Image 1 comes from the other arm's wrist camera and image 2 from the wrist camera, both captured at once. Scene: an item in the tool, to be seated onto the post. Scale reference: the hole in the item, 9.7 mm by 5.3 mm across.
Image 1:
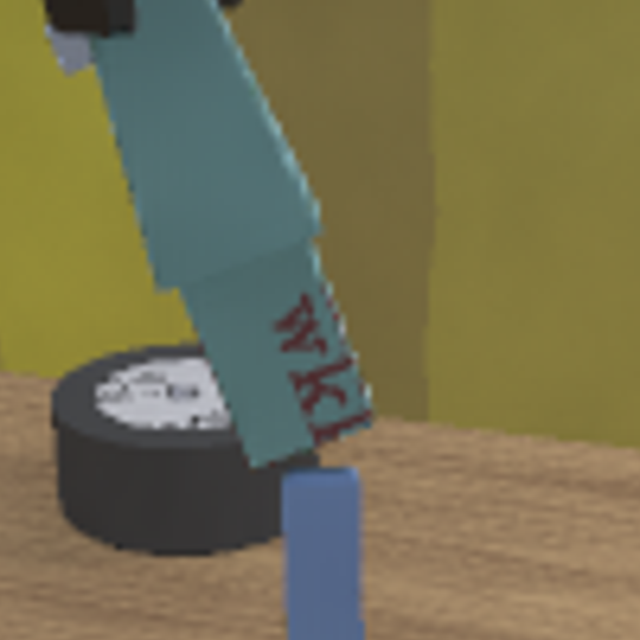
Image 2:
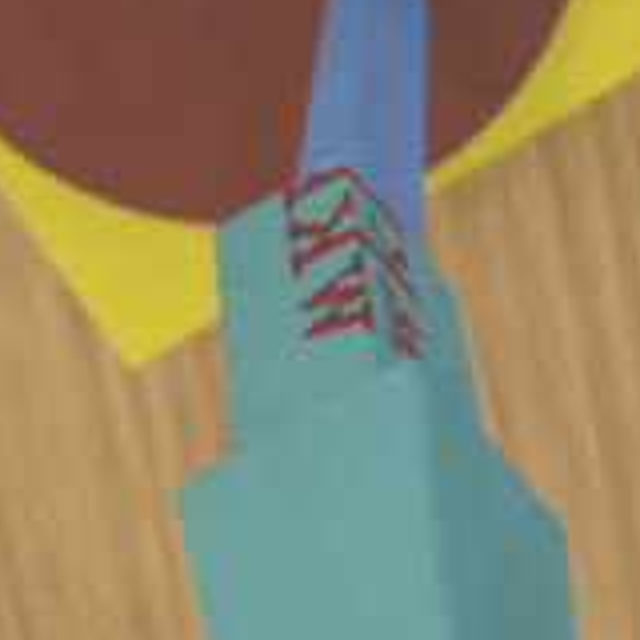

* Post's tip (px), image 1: (321, 469)
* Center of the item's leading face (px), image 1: (311, 435)
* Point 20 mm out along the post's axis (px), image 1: (317, 296)
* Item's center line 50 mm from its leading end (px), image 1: (146, 4)
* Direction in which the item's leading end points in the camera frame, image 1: [0.33, 0.85, 0.42]
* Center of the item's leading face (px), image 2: (335, 262)
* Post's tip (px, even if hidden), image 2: (360, 216)
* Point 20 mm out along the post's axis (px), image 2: (348, 343)
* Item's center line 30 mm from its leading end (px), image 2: (389, 611)
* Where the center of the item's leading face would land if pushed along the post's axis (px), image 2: (337, 243)
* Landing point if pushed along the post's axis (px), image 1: (312, 463)
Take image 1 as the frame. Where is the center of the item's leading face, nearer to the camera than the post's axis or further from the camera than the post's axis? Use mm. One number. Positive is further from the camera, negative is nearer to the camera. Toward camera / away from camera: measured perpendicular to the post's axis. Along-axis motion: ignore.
2.4
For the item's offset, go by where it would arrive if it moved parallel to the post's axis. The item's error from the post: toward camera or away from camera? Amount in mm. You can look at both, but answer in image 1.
Away from camera, 2.4 mm.
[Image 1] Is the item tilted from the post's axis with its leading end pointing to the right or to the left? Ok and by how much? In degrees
Right, 19 degrees
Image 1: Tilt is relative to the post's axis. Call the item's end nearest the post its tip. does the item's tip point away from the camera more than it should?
no
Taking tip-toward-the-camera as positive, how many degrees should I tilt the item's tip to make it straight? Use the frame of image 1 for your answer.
-2 degrees
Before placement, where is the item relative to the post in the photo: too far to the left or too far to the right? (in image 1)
It's too far to the left.
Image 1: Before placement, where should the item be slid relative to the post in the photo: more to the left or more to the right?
It should be slid more to the right.
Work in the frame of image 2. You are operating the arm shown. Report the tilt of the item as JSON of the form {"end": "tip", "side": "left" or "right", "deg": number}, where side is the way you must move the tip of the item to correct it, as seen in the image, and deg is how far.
{"end": "tip", "side": "right", "deg": 10}
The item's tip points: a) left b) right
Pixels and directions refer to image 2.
a
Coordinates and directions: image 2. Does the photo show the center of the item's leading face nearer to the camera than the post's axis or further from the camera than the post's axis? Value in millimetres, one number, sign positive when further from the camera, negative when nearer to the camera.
2.2
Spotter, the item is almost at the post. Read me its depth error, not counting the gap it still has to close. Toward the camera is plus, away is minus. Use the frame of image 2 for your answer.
-2.2 mm
